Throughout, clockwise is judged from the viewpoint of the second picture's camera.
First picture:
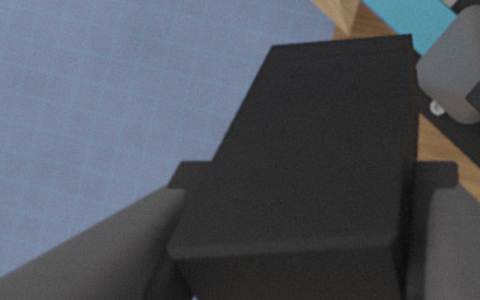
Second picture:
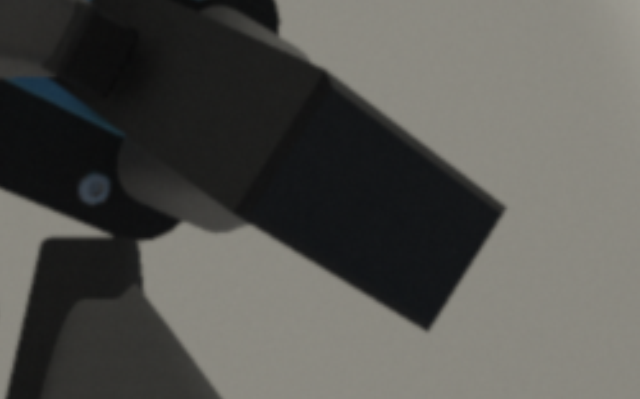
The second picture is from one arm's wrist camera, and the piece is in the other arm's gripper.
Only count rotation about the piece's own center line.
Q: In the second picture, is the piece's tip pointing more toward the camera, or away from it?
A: toward

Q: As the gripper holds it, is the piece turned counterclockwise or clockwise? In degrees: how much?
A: clockwise, 5°
